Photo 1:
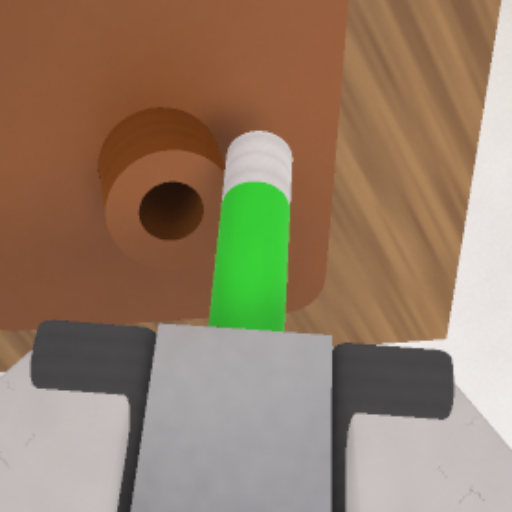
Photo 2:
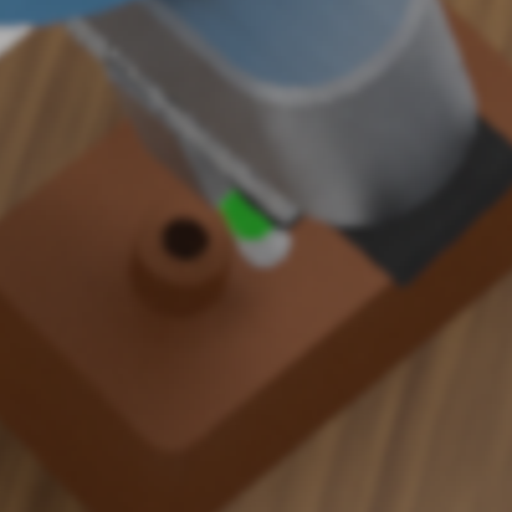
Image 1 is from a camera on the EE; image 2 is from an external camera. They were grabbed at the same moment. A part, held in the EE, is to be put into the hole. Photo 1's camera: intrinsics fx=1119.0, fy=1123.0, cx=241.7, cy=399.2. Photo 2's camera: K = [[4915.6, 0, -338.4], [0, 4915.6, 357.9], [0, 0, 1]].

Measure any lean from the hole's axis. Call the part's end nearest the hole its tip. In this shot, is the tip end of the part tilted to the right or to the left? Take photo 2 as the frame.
It's tilted to the right.
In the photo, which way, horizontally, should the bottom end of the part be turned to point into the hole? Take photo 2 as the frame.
Left
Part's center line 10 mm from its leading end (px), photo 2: (249, 211)
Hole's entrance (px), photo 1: (171, 211)
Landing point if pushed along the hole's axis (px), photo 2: (263, 252)
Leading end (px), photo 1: (259, 158)
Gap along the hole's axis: 2.6 mm
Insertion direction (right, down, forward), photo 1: [-0.17, -0.59, 0.79]
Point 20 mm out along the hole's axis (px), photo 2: (197, 171)
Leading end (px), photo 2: (265, 244)
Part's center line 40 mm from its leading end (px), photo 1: (233, 491)
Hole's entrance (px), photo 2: (184, 238)
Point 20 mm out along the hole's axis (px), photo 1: (197, 317)
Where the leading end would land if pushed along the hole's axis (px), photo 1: (254, 147)
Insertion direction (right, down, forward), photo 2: [0.01, 0.41, 0.91]
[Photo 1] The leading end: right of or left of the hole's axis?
Right
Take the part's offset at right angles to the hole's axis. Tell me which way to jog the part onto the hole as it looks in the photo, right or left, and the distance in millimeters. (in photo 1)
Left, 10.0 millimeters
